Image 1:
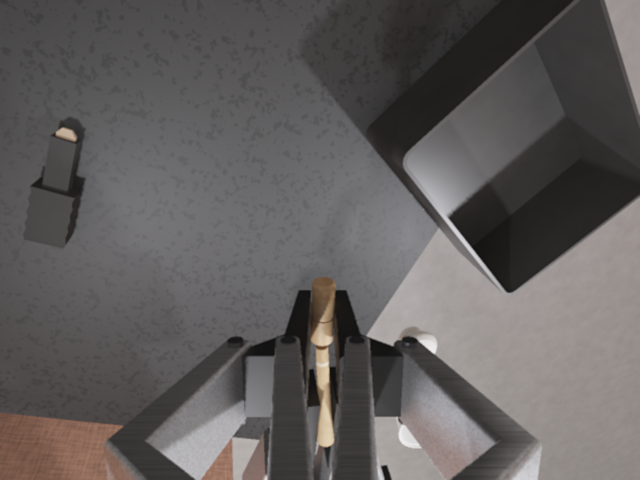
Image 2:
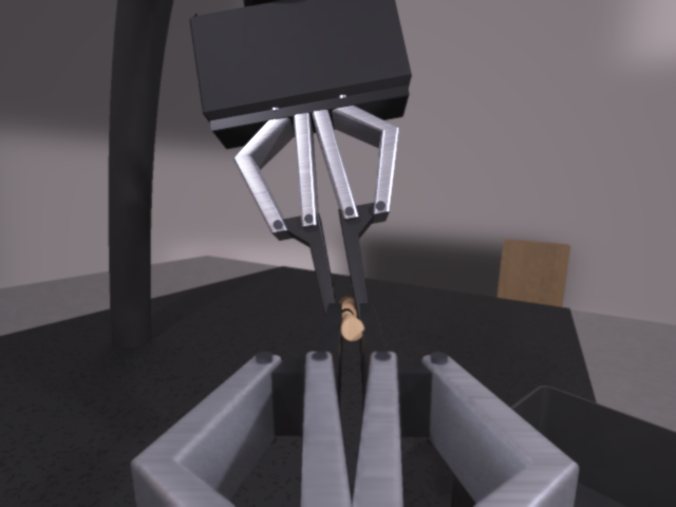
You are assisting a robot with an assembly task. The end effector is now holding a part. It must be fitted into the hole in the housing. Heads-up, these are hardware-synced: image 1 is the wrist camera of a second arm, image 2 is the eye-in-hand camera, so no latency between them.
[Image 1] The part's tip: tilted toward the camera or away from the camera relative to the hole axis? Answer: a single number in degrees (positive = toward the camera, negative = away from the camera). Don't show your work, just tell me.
-6.6

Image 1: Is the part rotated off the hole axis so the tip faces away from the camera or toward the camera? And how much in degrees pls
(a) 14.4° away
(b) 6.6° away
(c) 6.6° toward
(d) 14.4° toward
b

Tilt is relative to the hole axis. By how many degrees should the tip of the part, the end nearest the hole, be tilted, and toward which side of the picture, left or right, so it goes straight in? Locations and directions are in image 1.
4.2° to the right
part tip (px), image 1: (321, 346)
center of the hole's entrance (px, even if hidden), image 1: (321, 338)
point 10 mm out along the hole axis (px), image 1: (320, 357)
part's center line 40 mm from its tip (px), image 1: (325, 424)
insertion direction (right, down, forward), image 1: [0.03, -0.92, -0.40]
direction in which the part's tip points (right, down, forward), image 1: [-0.04, -0.96, -0.29]
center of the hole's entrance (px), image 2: (346, 315)
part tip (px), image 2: (346, 316)
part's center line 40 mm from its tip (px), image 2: (351, 326)
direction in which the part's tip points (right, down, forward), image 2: [-0.02, 0.07, 1.00]
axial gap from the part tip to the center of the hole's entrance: 4.2 mm
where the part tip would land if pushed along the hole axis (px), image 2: (346, 314)
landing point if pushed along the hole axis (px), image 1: (322, 338)
